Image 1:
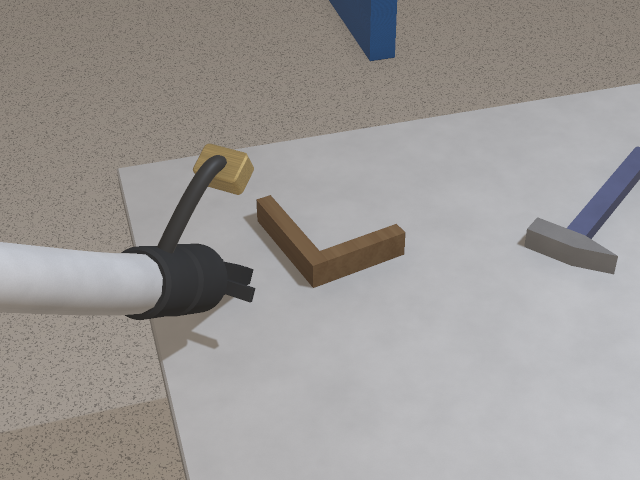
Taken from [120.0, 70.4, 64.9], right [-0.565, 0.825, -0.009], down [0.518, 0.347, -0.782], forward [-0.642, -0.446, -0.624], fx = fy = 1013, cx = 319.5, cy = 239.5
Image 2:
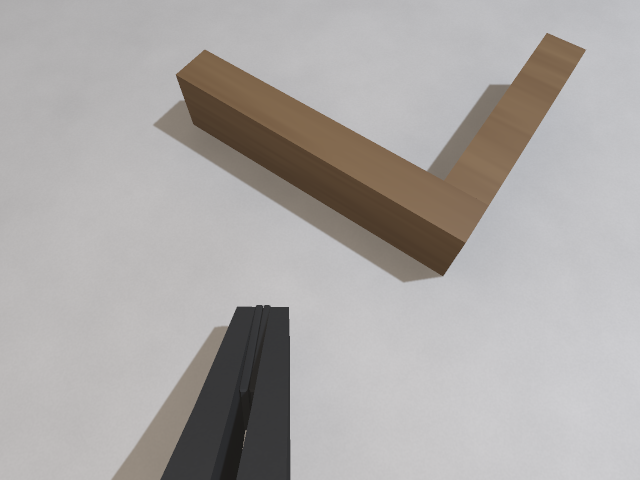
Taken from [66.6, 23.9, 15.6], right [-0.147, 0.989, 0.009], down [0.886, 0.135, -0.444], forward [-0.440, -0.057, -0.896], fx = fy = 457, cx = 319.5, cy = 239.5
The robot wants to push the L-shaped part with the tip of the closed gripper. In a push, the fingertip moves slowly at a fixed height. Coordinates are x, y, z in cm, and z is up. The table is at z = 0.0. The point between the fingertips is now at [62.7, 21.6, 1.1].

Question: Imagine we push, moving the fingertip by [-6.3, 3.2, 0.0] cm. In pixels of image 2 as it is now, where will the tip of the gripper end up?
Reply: [378, 176]

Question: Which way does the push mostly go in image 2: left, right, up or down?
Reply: up

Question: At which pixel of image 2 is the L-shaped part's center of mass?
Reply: [399, 148]

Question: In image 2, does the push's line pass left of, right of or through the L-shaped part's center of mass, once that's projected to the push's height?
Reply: Through it

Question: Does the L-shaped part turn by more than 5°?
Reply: No

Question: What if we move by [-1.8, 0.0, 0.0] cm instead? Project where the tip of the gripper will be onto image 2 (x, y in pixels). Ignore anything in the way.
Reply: [275, 271]
